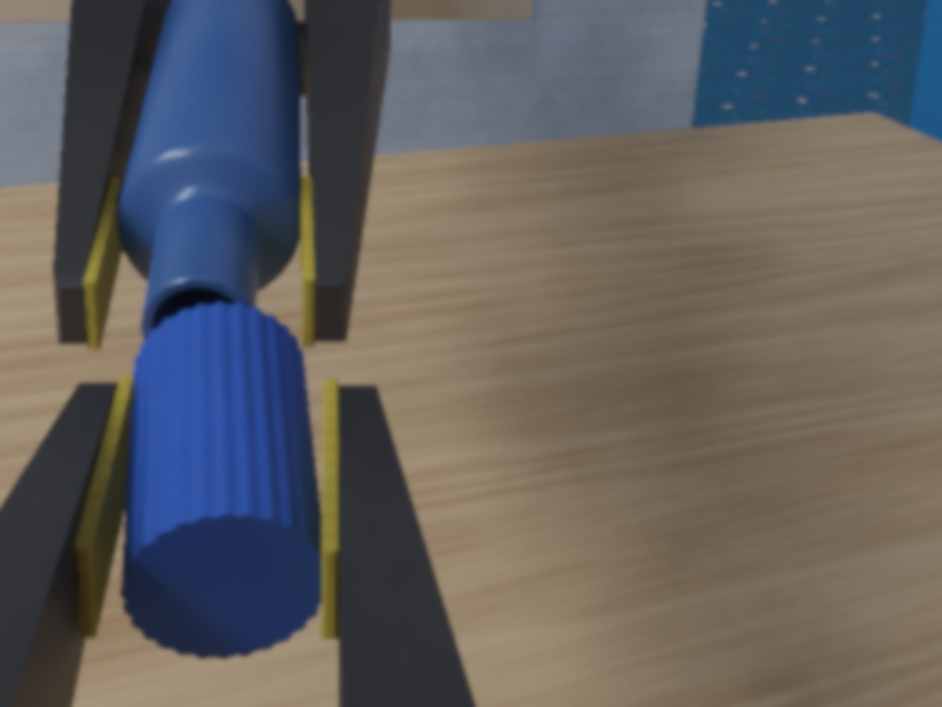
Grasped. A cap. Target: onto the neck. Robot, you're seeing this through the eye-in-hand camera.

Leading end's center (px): (219, 370)
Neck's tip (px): (198, 327)
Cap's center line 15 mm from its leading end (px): (222, 477)
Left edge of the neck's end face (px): (140, 323)
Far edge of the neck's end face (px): (193, 376)
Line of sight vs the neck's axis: 36 degrees
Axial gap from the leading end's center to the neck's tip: 7 mm
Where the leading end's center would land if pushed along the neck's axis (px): (222, 329)
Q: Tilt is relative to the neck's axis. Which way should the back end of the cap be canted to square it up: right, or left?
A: It should be canted left.
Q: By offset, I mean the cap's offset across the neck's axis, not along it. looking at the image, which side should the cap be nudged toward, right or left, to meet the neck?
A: left
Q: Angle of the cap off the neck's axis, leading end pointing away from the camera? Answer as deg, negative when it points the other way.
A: -6
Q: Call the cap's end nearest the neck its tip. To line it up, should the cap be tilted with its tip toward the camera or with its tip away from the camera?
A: Tilt it 6° with its tip away from the camera.
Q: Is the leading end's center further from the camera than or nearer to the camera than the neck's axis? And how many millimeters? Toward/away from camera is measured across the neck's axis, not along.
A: 0 mm
